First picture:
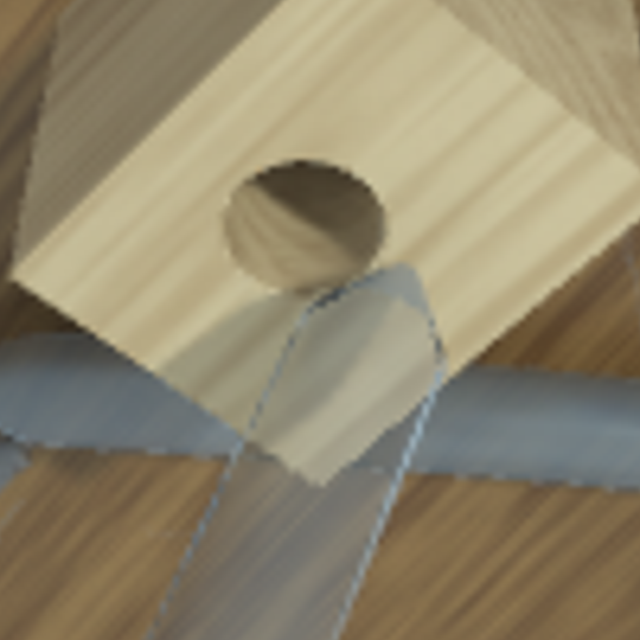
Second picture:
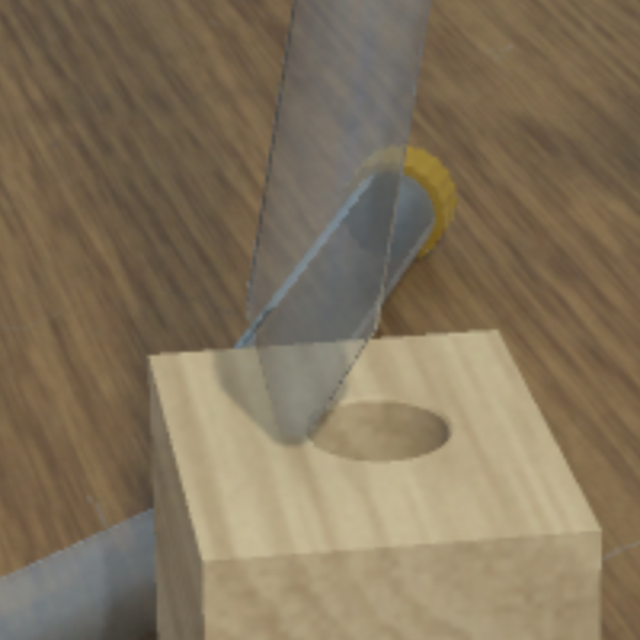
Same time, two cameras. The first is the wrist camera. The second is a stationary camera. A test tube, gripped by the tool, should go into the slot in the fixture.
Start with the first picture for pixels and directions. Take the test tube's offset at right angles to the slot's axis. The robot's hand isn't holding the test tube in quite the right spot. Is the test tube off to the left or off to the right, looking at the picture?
It's off to the right.

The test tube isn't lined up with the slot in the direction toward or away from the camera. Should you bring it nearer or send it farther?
Nearer

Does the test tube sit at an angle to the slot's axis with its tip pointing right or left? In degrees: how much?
right, 14.7 degrees

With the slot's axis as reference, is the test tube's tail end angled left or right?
left

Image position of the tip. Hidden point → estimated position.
(403, 278)

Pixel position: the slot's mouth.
(304, 230)

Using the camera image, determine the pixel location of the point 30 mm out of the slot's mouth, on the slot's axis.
(297, 474)

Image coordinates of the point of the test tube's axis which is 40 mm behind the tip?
(256, 608)

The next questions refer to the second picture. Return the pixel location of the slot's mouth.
(378, 428)

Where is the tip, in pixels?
(292, 431)

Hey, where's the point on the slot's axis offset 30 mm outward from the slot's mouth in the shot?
(376, 106)

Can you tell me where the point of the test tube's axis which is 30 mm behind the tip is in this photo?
(347, 91)

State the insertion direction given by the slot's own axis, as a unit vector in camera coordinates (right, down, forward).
[0.03, 0.94, 0.34]

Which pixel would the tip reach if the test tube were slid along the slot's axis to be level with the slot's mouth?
(293, 448)

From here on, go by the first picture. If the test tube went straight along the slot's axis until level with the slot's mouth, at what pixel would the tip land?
(402, 266)

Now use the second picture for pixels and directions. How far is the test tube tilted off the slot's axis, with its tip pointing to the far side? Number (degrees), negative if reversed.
-11.3

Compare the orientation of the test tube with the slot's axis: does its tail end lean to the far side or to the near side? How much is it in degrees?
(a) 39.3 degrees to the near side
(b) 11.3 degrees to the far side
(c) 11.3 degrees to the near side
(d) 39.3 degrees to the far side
b

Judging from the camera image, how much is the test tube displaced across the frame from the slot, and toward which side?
7.4 mm toward the left

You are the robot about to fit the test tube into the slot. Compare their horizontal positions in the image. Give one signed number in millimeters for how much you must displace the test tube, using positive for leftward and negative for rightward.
-7.4 mm
